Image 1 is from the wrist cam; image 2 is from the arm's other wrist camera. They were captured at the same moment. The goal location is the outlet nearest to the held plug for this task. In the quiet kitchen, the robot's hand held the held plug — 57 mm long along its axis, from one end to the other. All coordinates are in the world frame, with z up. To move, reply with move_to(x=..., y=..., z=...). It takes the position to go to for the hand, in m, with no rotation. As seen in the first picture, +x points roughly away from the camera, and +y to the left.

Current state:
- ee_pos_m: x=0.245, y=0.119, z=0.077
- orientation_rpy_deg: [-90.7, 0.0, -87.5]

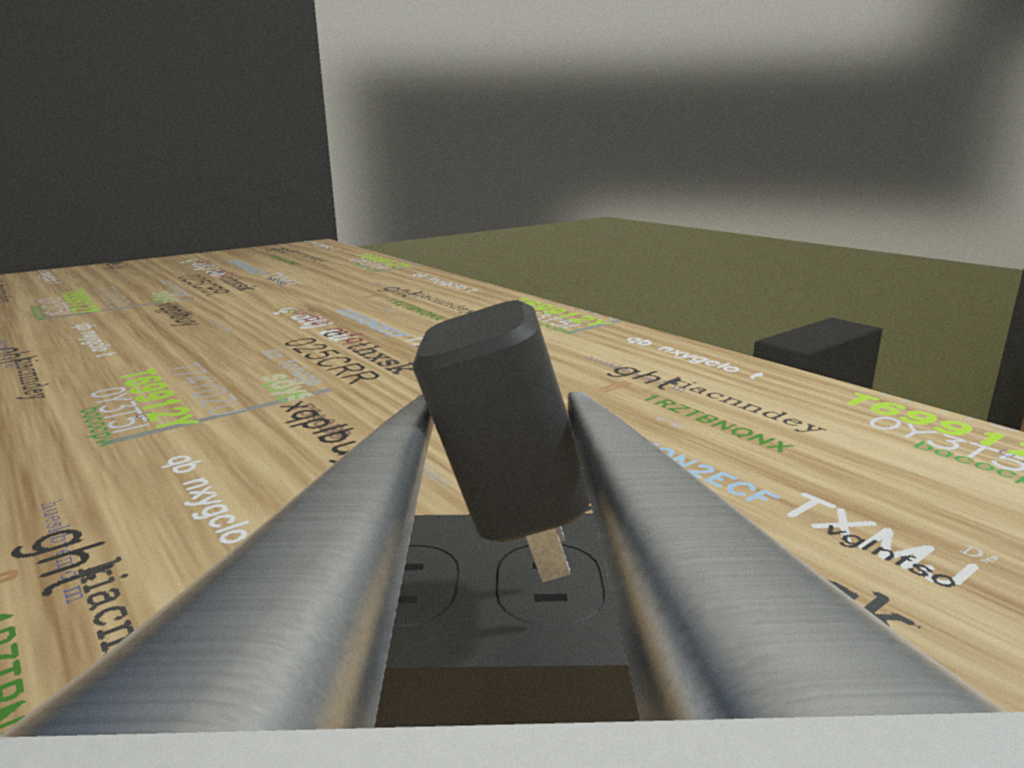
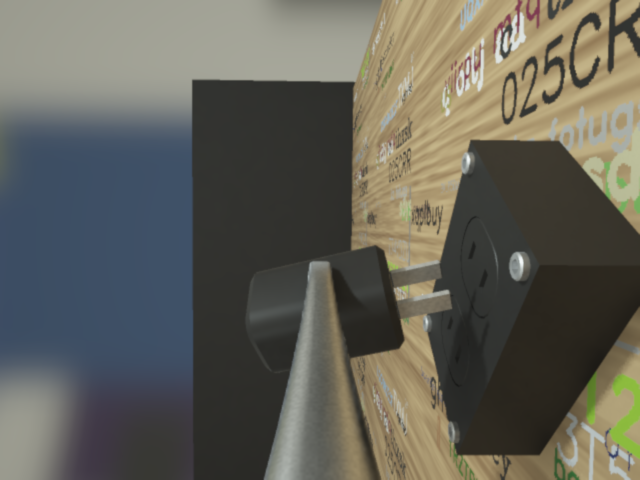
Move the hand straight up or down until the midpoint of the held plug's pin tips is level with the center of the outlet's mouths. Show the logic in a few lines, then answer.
Now at x=0.245, y=0.119, z=0.077
Move by x=0.000, y=0.000, z=-0.011
x: 0.245 + 0.000 = 0.245
y: 0.119 + 0.000 = 0.119
z: 0.077 - 0.011 = 0.066
=> move_to(x=0.245, y=0.119, z=0.066)
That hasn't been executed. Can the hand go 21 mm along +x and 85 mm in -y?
move_to(x=0.266, y=0.034, z=0.077)
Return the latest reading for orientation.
[-90.7, 0.0, -87.5]
